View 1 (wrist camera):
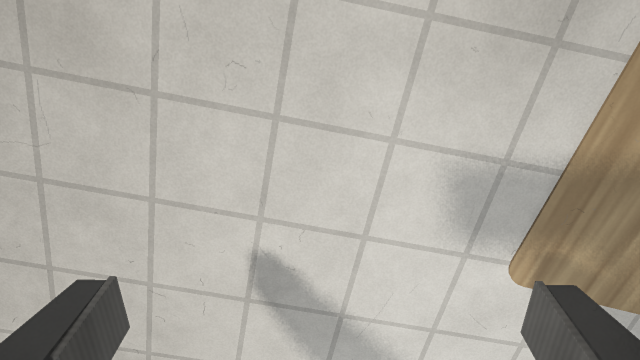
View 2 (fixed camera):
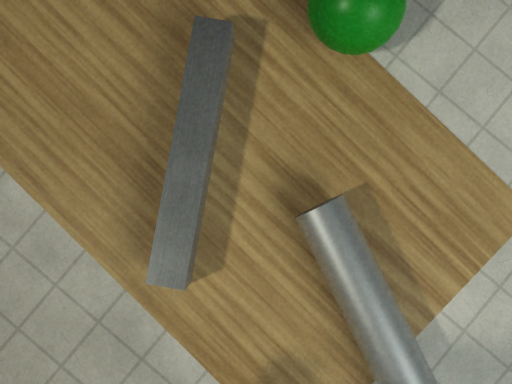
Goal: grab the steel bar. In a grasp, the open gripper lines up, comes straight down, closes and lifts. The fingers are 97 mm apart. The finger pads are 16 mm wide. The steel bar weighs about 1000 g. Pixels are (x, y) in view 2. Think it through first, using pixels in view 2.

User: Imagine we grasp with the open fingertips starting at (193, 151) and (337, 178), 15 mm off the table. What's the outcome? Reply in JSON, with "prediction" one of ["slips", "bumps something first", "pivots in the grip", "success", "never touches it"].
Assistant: Way in: a finger hits the steel bar at (186, 160).
Answer: {"prediction": "bumps something first"}
